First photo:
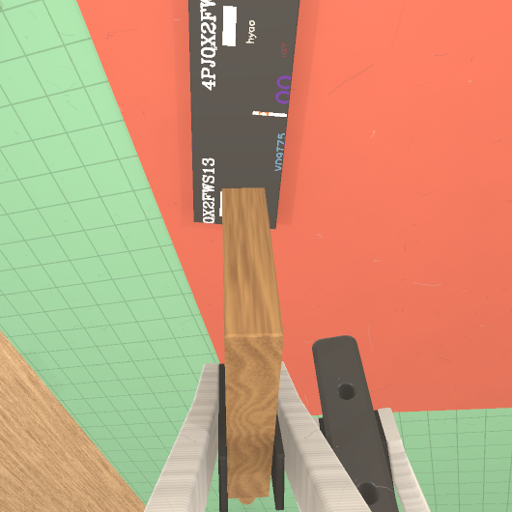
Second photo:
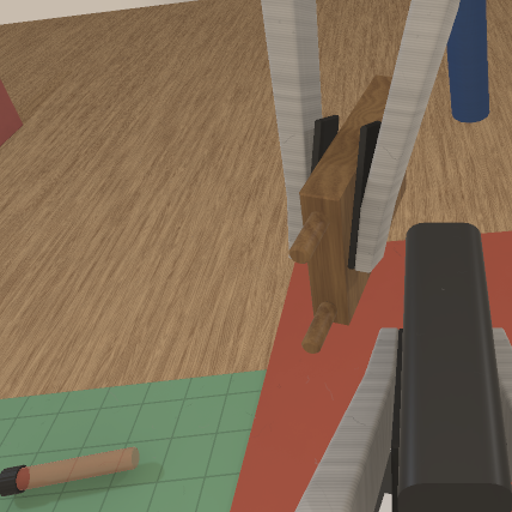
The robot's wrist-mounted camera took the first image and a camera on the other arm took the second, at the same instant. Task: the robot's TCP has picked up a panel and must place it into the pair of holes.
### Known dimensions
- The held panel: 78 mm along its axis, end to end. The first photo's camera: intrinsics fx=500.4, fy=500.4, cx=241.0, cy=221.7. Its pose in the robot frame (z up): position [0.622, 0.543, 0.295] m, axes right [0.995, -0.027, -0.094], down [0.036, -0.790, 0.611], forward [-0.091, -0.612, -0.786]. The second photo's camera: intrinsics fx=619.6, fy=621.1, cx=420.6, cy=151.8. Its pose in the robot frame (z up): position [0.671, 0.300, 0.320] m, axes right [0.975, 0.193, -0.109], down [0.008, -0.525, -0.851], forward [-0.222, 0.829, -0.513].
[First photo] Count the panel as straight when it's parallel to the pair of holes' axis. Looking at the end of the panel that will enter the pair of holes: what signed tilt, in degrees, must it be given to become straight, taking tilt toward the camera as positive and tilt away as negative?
3.0°
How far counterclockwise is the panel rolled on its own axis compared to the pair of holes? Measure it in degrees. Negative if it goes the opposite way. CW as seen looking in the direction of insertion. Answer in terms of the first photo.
1.0
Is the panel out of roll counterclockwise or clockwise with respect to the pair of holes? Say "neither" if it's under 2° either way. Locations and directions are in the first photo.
neither
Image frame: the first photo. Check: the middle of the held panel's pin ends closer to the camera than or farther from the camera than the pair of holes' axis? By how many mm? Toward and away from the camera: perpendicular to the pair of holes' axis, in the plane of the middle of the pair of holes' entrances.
7.6 mm farther
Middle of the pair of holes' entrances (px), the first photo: [355, 437]
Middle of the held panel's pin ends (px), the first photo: [244, 441]
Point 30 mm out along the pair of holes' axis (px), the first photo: [346, 379]
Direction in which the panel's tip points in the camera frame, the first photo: [-0.01, 0.78, 0.63]
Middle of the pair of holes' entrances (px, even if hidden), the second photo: [444, 307]
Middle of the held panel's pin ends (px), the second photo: [304, 305]
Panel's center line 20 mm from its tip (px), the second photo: [333, 249]
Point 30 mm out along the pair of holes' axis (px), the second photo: [441, 224]
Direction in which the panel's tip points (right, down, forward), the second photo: [-0.23, 0.54, -0.81]
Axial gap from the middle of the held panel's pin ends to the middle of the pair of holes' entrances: 2.6 mm
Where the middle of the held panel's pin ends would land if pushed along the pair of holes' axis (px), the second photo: [302, 313]
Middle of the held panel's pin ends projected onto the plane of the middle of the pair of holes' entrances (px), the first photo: [245, 445]
